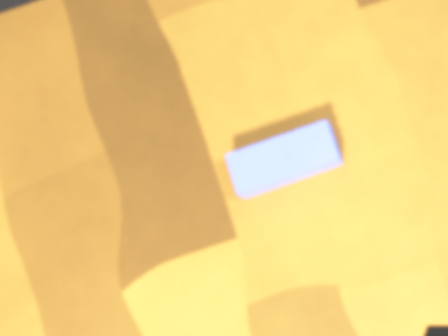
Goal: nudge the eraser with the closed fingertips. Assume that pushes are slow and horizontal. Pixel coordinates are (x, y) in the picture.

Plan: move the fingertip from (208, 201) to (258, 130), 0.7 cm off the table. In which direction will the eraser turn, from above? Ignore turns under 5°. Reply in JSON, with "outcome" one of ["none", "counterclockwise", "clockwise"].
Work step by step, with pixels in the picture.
In the picture, it goes mostly up.
The center of mass is at (285, 159).
The push's line passes left of the center of mass.
Pushing up, left of the center of mass, turns it clockwise.
Answer: {"outcome": "clockwise"}
